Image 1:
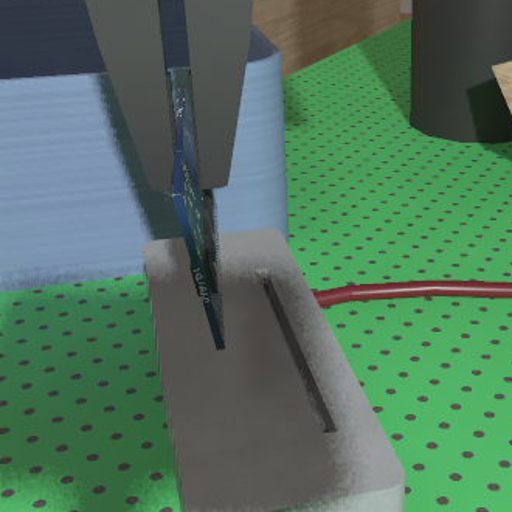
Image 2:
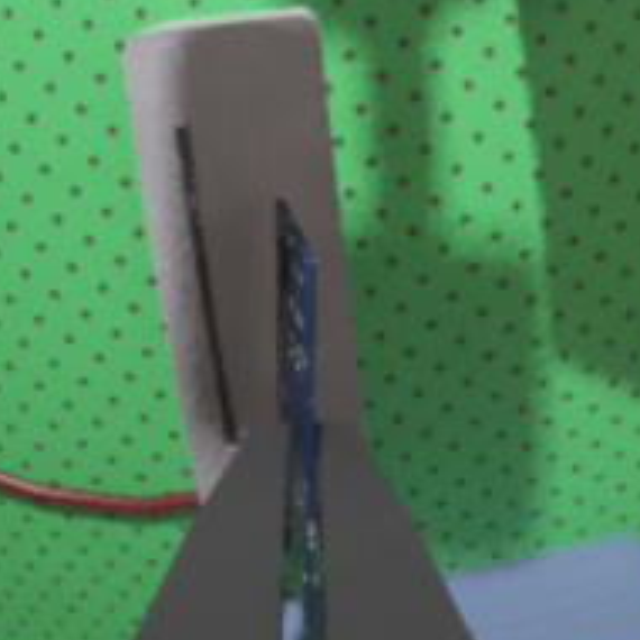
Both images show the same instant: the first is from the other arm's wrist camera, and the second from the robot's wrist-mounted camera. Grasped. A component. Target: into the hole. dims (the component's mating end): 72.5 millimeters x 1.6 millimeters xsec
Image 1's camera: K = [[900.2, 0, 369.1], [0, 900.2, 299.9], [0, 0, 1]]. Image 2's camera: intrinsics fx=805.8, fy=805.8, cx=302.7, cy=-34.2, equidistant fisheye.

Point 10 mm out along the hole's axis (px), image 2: [200, 322]
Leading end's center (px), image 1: [217, 267]

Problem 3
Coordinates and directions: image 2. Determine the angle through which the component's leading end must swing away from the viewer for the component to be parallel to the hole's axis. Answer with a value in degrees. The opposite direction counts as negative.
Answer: -2

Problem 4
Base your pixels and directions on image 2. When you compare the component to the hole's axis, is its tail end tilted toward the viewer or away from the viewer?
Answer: Toward
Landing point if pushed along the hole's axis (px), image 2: [282, 343]

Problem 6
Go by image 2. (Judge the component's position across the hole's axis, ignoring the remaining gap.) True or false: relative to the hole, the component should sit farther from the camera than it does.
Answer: False
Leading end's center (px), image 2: [280, 376]
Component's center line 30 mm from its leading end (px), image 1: [182, 141]
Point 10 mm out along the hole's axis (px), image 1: [289, 298]
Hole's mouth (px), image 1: [291, 337]
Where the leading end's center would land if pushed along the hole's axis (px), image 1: [221, 323]
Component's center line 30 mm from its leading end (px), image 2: [307, 462]
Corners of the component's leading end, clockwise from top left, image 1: [211, 210], [217, 209], [225, 345], [216, 347]

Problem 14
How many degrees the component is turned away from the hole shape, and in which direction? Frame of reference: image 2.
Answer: 7° clockwise

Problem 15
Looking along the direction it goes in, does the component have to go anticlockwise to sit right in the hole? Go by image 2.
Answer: Yes

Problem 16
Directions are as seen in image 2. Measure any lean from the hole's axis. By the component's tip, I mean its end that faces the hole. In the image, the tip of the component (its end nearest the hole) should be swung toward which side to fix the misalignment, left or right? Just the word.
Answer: right

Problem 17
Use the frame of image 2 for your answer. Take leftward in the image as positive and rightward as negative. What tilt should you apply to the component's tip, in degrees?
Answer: -9°
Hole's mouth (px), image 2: [206, 301]
